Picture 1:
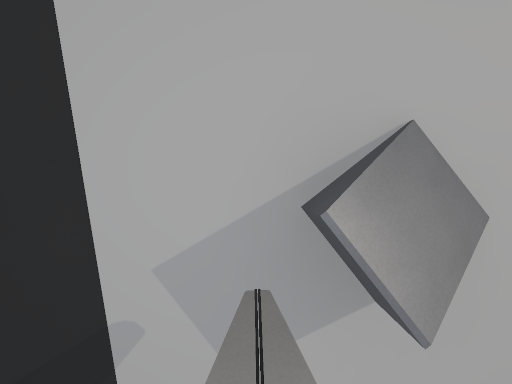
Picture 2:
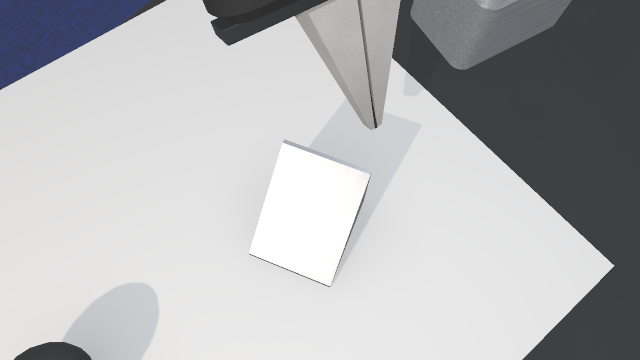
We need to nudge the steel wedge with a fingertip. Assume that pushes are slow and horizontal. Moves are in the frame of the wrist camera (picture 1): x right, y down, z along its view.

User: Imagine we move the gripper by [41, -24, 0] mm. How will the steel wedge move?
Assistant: It slides, and turns clockwise by about 20° (seen from above).

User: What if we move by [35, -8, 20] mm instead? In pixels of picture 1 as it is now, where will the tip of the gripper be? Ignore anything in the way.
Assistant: [362, 255]

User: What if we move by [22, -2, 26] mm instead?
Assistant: [320, 270]

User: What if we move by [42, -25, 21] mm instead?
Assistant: [384, 204]

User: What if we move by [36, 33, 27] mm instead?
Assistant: [359, 369]
